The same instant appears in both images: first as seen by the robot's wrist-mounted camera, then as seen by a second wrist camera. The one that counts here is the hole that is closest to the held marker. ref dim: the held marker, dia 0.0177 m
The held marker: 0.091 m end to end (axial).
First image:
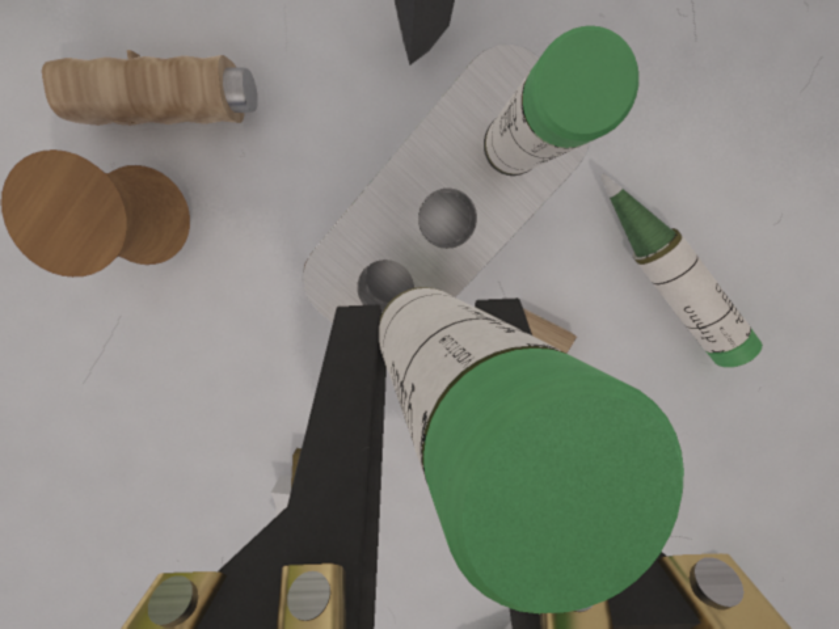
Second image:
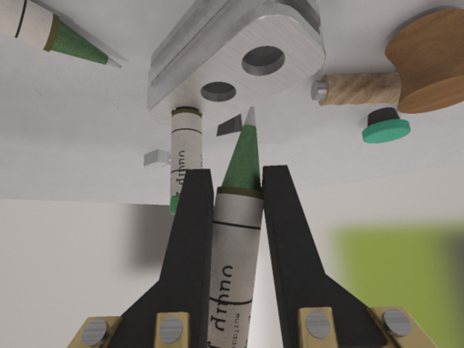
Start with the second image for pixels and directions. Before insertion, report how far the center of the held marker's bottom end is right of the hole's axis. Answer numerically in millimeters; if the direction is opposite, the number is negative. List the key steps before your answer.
Leading end at (252, 107), hole at (263, 62)
Gap along the axis ≈ 21.8 mm
Pushed straight in, it lands at (249, 59)
Its miss has a component of 13.8 px left
Scale that way ≈ 2.41 px/mm
Offset = 13.8 / 2.41 = 5.7 mm
Final answer: -5.7
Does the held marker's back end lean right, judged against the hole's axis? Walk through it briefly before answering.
Leading end at (252, 107)
50 mm back along its center line: (234, 237)
If it were straight, that would be at (261, 238)
The difference has a component of 26.5 px left
At about 2.85 px/mm, that's 26.5 / 2.85 = 9.3 mm
Its back end leans asin(9.3 / 50) = 11° that way, so its leading end points right
Final answer: No
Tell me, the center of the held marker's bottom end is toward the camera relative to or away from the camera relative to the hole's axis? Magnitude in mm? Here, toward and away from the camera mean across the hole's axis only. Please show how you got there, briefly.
Leading end at (252, 107), hole at (263, 62)
Gap along the axis ≈ 21.8 mm
Pushed straight in, it lands at (249, 59)
Its miss has a component of 4.3 px toward the camera
Scale that way ≈ 1.62 px/mm
Offset = 4.3 / 1.62 = 2.7 mm
Final answer: Toward, 2.7 mm
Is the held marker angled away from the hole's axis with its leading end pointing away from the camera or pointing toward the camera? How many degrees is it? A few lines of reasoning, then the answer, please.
If it were straight, the held marker would be seen about 61° from end-on
It's seen about 63° from end-on
Its back end leans 63 - 61 = 2° away from the camera, so its leading end points toward the camera
Final answer: Toward, 2 deg
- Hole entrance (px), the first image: (385, 288)
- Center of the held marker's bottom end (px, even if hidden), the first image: (401, 306)
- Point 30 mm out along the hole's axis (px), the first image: (375, 307)
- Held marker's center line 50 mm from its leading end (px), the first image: (441, 352)
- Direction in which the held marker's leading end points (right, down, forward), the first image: [-0.17, -0.16, 0.97]
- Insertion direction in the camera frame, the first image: [0.01, -0.21, 0.98]
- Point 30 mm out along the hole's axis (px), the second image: (268, 127)
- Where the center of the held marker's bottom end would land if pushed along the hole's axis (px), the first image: (404, 293)
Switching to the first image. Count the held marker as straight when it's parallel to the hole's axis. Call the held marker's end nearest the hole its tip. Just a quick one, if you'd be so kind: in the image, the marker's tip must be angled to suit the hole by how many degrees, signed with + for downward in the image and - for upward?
-3°
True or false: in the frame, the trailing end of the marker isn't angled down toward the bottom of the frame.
True
